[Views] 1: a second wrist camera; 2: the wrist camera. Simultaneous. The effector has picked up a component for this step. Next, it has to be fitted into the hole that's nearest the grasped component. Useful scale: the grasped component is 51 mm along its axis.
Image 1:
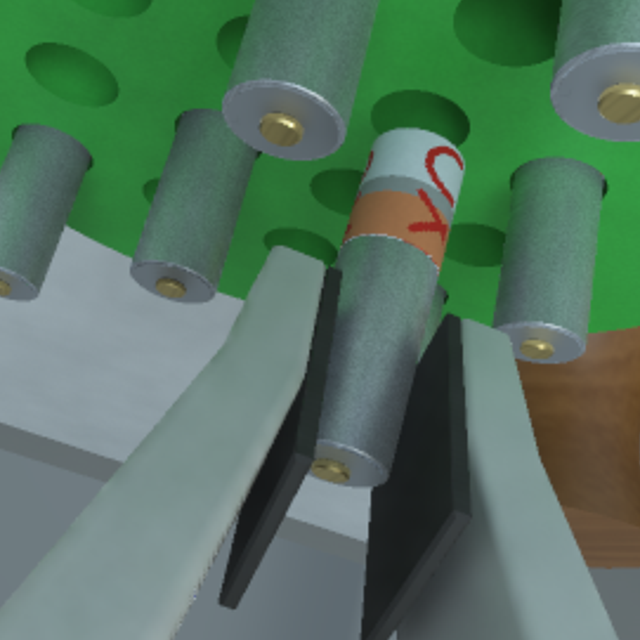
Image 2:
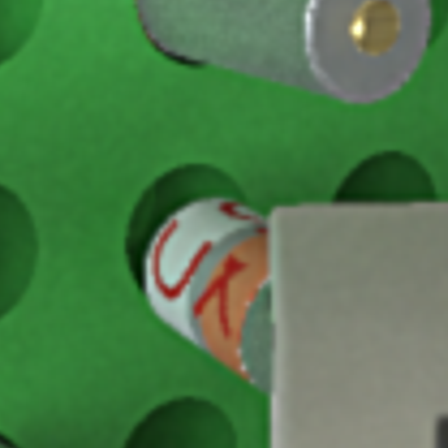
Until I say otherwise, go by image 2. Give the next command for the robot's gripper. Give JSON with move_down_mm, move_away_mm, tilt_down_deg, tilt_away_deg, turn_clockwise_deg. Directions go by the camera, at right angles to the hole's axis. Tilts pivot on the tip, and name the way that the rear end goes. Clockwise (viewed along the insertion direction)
{"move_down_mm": -2.1, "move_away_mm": 3.3, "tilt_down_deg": -5, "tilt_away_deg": 1, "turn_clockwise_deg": 0}
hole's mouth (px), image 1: (419, 123)
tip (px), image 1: (417, 159)
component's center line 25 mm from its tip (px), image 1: (379, 298)
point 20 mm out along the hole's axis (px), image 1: (397, 231)
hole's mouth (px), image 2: (189, 236)
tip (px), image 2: (205, 264)
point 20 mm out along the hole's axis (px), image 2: (295, 280)
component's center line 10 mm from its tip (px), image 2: (254, 296)
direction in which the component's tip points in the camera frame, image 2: [-0.50, -0.36, 0.79]
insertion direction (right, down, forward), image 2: [-0.55, -0.28, 0.79]
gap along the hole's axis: 9 mm
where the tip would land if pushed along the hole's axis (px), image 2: (158, 244)
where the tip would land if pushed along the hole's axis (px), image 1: (428, 109)
